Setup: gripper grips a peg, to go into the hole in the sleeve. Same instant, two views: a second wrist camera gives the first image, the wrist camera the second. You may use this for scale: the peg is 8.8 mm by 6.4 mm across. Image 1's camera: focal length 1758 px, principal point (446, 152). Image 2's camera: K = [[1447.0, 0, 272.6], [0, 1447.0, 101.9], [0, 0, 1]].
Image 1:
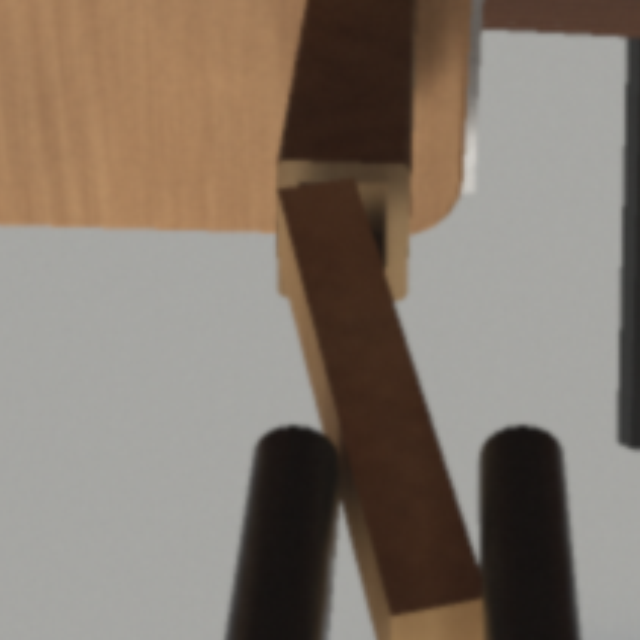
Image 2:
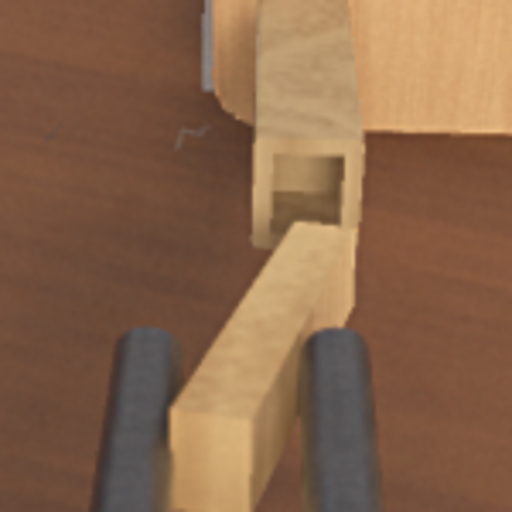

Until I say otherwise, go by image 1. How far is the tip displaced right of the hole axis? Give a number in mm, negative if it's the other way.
-2.3

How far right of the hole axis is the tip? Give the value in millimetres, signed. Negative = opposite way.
-2.3
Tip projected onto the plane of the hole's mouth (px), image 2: (322, 231)
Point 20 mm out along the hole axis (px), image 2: (311, 306)

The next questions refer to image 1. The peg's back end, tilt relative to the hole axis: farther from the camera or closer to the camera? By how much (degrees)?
Farther, 10.2°

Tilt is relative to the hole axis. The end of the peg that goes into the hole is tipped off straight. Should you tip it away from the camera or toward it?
away
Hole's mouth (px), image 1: (342, 232)
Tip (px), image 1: (316, 223)

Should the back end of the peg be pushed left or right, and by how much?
Left, 15.5°

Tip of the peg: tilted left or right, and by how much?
Left by 15.5°
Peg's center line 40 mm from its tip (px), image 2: (217, 452)
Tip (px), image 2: (324, 264)
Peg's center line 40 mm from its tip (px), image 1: (431, 621)
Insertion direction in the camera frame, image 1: [0.00, -0.47, 0.88]
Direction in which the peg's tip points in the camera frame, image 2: [0.24, -0.27, 0.93]
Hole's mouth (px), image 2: (307, 195)
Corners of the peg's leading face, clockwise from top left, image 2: (295, 221), (355, 228), (352, 306), (292, 298)
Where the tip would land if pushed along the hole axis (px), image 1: (321, 186)
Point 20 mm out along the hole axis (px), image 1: (329, 365)
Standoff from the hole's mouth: 6.2 mm
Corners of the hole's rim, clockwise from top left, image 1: (298, 181), (387, 183), (385, 282), (299, 279)

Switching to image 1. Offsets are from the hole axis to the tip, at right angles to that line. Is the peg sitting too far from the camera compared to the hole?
No

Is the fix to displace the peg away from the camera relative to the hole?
Yes
